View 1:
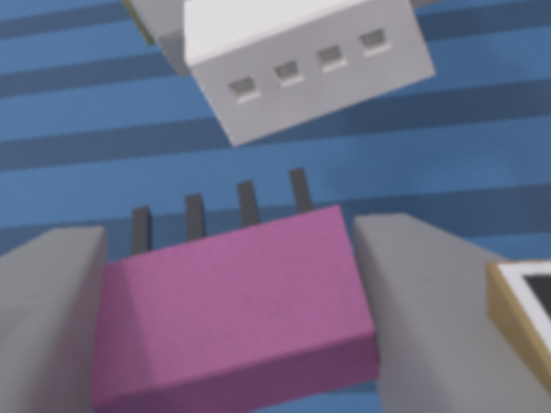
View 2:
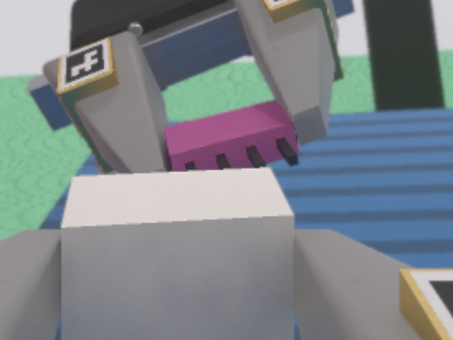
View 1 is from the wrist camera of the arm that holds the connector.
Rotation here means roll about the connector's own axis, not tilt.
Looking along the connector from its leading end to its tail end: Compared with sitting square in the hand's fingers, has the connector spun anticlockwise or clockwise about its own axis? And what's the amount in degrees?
Clockwise, 10 degrees
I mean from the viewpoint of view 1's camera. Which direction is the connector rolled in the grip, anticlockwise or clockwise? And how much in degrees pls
Anticlockwise, 10 degrees
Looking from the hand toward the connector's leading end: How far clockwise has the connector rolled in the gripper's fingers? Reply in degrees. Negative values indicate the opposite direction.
-10
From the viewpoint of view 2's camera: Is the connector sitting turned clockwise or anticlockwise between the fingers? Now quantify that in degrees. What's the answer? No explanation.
Clockwise, 10 degrees
